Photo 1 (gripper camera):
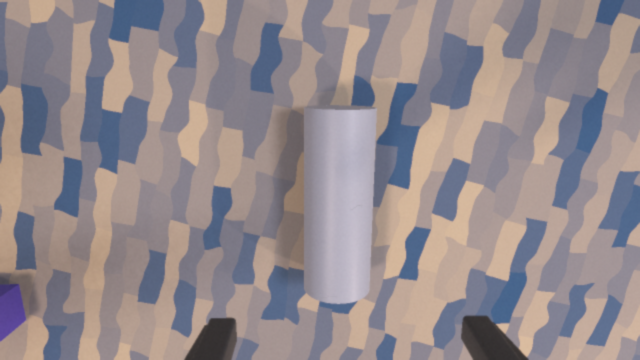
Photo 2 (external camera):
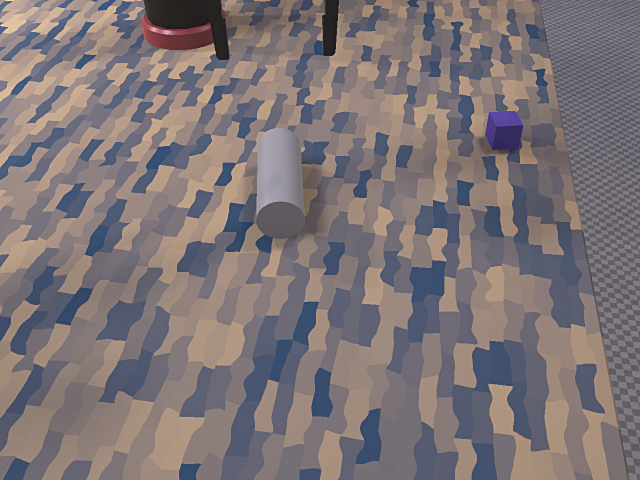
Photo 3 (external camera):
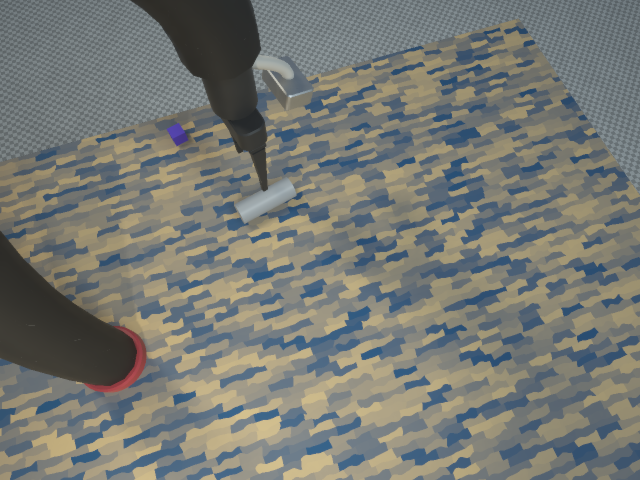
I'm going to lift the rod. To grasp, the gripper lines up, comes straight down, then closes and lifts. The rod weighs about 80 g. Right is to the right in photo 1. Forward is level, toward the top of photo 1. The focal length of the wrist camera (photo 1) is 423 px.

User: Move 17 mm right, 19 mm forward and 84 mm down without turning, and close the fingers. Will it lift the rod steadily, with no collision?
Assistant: No.

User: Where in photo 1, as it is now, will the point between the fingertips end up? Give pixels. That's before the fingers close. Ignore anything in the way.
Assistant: [370, 188]

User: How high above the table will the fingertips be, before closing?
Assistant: 32 mm

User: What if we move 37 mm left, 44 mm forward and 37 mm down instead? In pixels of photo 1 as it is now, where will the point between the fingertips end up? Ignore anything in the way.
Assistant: [232, 152]

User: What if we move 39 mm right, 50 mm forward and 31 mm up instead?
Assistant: [582, 179]

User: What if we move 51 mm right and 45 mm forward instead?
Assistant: [550, 171]

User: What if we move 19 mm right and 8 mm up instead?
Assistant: [422, 345]
